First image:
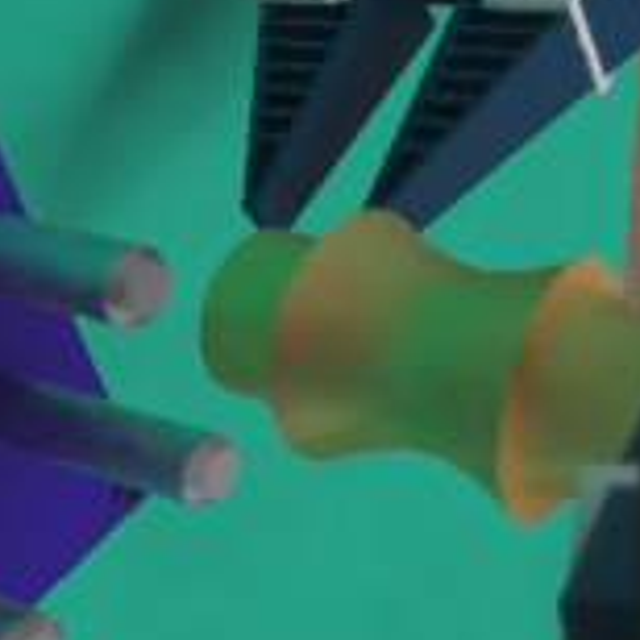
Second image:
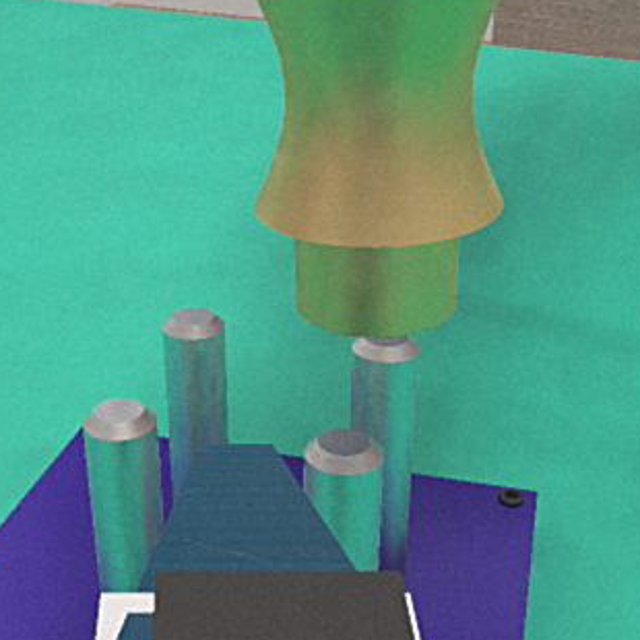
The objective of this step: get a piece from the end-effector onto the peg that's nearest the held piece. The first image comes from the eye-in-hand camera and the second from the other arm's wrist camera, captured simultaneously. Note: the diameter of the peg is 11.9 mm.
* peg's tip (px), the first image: (149, 290)
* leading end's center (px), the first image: (259, 310)
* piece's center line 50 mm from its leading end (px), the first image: (606, 399)
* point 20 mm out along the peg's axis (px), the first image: (264, 318)
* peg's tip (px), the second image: (344, 441)
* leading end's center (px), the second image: (375, 303)
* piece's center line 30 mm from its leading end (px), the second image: (377, 88)
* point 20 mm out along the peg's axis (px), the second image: (347, 320)
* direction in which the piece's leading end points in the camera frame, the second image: [0.07, 0.88, 0.47]
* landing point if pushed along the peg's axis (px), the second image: (369, 437)
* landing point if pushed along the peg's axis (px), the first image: (130, 279)

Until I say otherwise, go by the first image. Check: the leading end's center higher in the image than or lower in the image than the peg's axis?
higher

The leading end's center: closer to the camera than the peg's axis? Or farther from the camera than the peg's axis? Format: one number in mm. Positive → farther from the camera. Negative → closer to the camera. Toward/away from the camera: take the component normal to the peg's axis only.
-3.9

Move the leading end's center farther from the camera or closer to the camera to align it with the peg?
farther

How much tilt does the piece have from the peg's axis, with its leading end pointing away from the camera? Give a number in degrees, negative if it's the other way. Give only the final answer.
-1

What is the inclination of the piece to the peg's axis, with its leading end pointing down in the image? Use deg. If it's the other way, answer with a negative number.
-1
